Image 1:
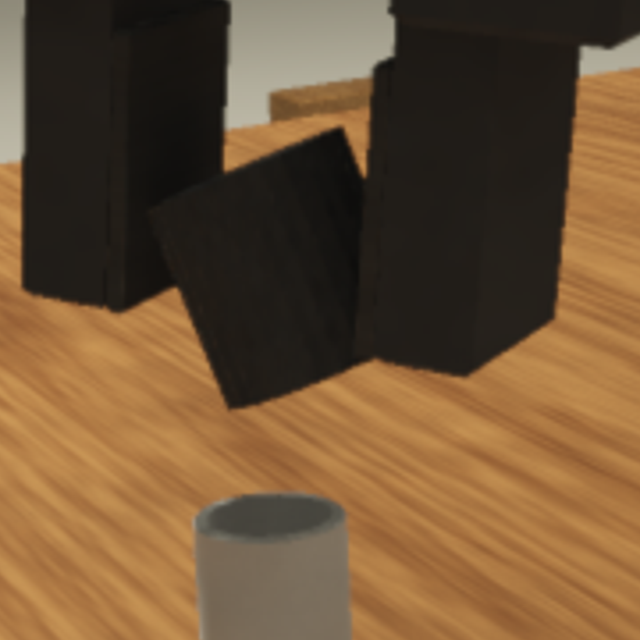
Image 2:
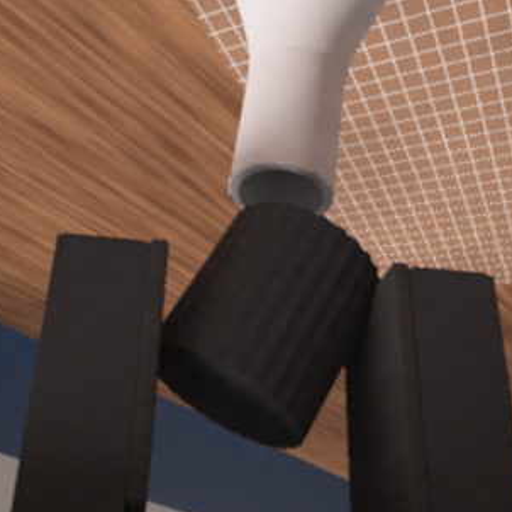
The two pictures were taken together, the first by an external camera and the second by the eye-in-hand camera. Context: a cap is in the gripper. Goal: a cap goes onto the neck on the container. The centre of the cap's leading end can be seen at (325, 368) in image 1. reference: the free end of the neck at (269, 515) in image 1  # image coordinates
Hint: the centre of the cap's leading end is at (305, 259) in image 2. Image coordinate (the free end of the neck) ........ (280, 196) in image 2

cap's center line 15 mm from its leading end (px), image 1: (261, 212)
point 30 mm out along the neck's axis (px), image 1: (250, 185)
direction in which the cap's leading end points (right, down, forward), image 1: [0.40, 0.91, 0.13]
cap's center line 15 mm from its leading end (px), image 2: (242, 364)
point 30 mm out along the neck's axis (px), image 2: (249, 418)
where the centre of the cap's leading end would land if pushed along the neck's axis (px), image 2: (315, 173)
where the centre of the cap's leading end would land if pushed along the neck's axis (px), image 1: (331, 497)
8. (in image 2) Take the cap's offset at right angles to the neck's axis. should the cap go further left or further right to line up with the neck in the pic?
further left
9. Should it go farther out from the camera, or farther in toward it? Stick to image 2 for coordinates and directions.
Farther out from the camera, 6 mm.
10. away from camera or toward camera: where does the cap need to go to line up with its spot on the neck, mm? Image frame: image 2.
away from camera, 6 mm
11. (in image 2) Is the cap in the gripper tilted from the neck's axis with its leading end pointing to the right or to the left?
right
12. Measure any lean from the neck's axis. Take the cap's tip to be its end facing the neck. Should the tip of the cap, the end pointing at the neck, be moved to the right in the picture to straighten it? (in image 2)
No
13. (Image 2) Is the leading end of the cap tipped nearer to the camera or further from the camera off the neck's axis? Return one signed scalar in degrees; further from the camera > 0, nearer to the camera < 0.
2
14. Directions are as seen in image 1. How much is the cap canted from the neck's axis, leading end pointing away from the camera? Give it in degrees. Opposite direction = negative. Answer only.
-9
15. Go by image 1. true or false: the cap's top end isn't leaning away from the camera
false
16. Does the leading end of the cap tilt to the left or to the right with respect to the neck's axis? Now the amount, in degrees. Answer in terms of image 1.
right, 19°
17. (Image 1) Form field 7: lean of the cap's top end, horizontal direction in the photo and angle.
Left, 19°
